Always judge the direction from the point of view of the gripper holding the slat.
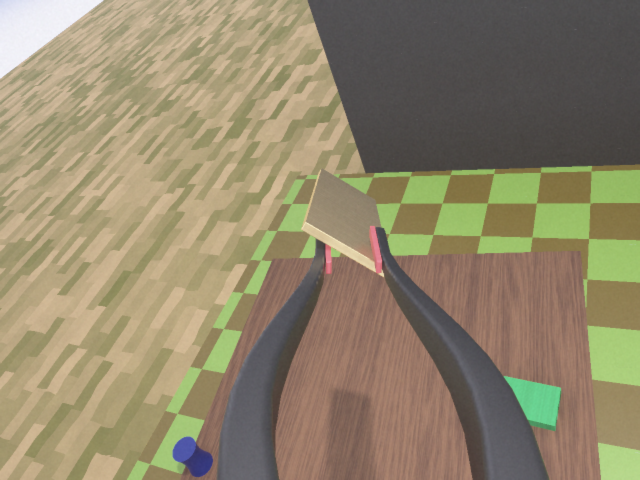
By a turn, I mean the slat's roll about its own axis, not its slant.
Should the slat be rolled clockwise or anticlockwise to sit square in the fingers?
Anticlockwise
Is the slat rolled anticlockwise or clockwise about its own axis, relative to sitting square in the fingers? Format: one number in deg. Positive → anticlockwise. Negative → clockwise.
-31
